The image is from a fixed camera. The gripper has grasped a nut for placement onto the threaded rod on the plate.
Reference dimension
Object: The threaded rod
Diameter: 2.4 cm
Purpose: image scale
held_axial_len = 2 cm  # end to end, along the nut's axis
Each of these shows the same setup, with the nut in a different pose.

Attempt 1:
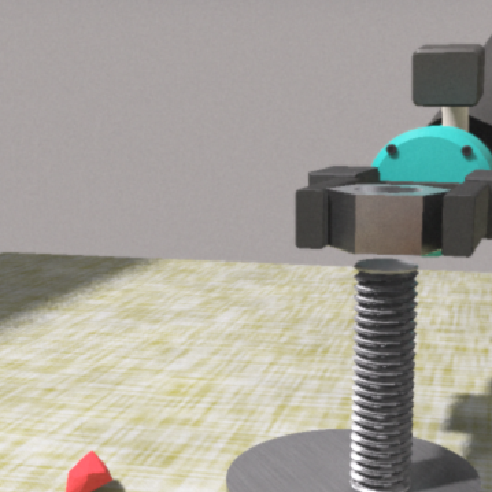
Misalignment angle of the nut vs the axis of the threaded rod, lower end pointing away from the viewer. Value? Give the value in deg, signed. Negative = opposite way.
0
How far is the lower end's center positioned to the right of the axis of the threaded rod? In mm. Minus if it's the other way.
0.0
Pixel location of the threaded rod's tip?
(386, 263)
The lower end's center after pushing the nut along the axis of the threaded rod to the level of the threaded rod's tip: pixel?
(386, 263)

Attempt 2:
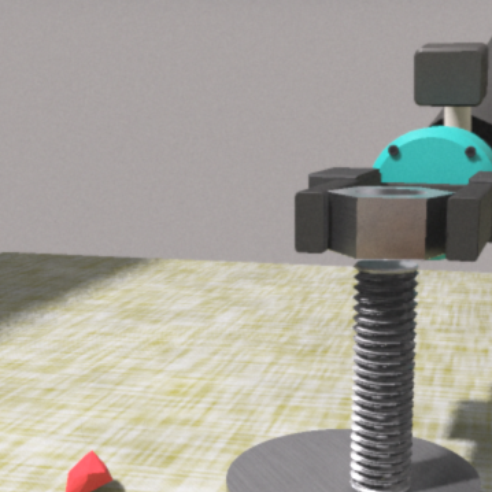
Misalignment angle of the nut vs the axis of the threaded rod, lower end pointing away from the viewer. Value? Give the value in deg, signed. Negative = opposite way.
0
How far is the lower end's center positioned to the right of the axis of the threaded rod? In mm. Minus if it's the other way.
0.8
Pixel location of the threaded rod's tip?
(386, 263)
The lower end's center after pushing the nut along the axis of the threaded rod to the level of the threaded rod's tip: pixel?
(388, 268)

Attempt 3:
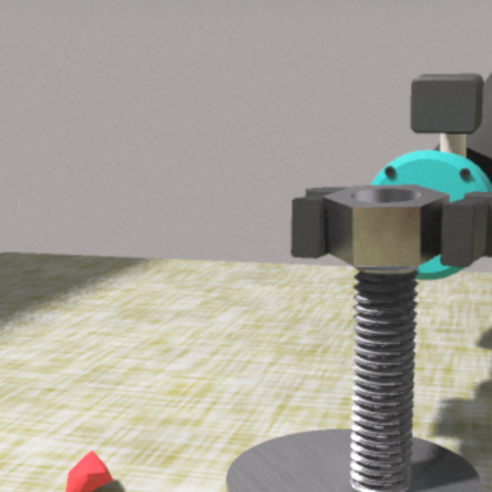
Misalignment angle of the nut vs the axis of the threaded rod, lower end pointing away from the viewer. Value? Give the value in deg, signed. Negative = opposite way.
6
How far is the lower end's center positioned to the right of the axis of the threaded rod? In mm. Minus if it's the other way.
-0.3
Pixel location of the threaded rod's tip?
(386, 263)
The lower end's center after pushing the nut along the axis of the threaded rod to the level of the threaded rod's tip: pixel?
(385, 264)

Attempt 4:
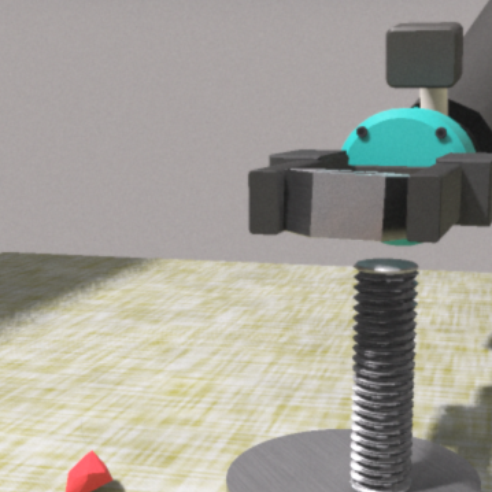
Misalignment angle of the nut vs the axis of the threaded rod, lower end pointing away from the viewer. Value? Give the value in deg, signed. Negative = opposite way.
-3
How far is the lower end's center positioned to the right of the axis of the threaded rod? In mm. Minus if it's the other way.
-13.8
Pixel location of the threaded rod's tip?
(386, 263)
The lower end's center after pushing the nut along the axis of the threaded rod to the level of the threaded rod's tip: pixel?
(346, 274)

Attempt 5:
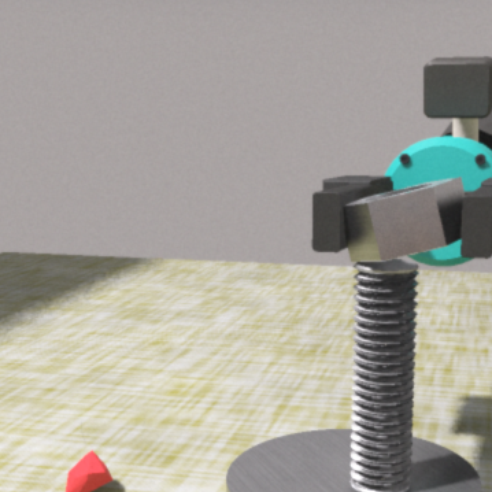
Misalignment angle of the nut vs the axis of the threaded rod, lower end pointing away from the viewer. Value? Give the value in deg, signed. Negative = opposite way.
-3
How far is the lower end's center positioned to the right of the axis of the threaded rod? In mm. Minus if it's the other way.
8.8
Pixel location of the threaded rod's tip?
(386, 263)
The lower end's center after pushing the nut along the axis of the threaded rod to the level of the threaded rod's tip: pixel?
(411, 264)

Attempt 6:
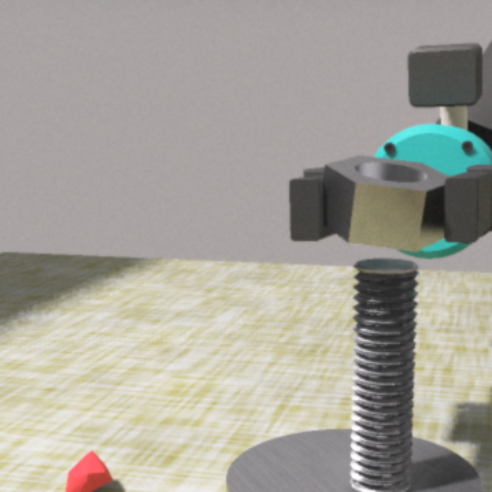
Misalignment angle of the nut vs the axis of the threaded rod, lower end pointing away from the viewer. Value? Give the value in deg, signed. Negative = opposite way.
10
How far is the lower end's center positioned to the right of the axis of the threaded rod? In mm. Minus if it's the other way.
-1.6
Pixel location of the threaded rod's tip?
(386, 263)
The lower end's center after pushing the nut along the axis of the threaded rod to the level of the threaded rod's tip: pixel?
(381, 269)

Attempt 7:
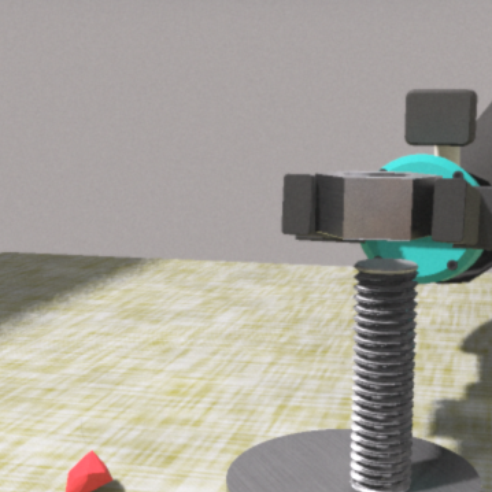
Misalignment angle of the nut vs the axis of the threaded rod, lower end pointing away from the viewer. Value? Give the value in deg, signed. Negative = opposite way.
-1
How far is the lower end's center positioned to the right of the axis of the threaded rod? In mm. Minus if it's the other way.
-3.9
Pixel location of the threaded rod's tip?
(386, 263)
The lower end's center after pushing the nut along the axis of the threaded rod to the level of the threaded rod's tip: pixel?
(375, 265)

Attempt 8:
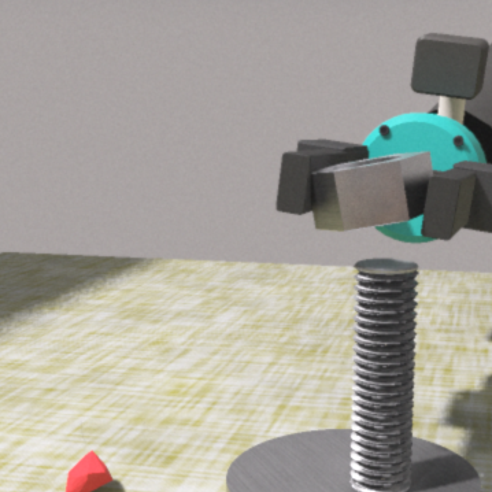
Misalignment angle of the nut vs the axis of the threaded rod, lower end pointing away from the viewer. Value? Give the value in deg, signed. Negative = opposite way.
0
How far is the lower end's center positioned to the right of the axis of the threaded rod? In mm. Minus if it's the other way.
-4.0
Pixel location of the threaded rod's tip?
(386, 263)
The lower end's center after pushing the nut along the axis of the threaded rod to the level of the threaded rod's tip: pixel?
(375, 262)
